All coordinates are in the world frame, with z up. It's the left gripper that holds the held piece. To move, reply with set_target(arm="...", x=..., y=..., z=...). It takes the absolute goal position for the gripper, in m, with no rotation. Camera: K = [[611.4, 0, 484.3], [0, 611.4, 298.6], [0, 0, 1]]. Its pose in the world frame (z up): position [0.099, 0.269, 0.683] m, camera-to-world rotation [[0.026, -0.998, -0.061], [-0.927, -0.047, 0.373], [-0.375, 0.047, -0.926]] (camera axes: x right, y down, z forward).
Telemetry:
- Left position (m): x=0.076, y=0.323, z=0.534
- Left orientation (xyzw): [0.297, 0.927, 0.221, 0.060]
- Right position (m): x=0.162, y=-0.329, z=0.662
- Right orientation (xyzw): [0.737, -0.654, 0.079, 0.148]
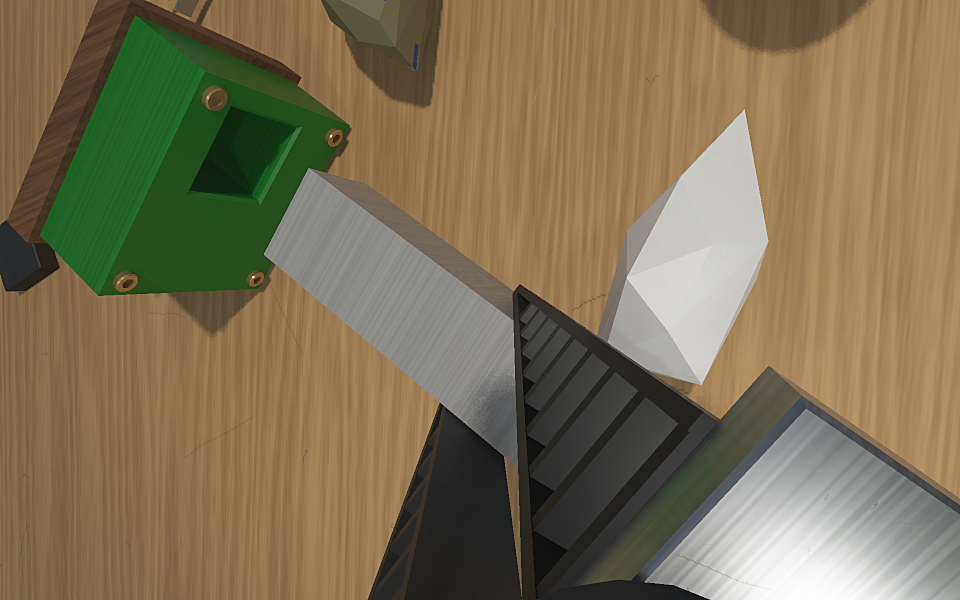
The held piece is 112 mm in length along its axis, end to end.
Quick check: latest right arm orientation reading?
[0.737, -0.654, 0.079, 0.148]
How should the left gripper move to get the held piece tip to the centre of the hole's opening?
set_target(arm="left", x=0.093, y=0.348, z=0.534)
